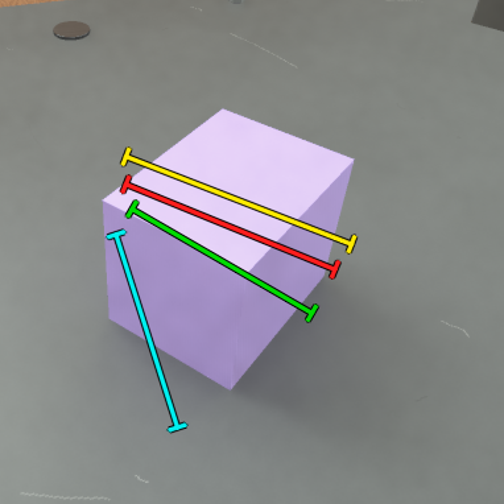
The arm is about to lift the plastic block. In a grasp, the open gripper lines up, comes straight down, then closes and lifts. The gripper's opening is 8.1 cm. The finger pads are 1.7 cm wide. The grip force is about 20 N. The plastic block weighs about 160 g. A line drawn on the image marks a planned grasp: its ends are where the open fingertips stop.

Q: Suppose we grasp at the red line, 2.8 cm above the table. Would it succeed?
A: Yes
